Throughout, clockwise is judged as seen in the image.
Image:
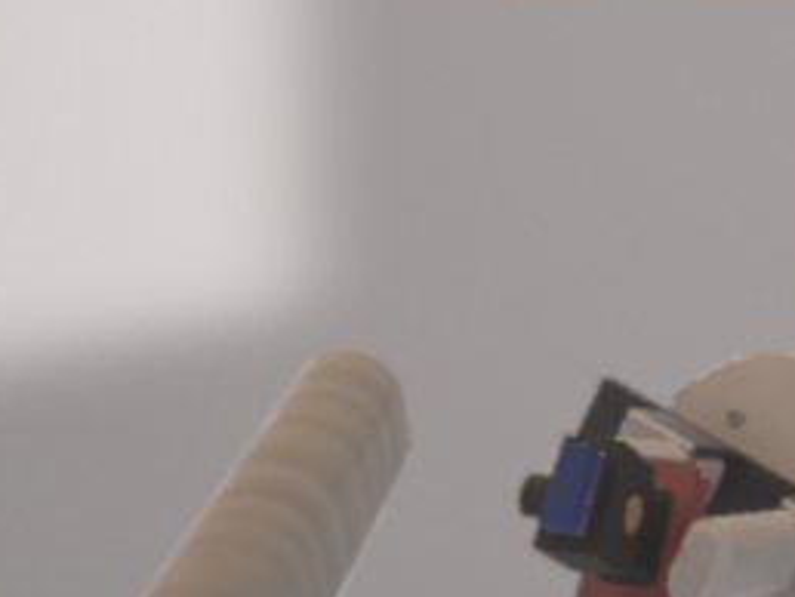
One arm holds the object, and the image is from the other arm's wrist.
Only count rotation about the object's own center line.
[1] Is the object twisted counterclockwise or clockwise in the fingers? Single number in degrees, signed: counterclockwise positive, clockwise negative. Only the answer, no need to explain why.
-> 21.0
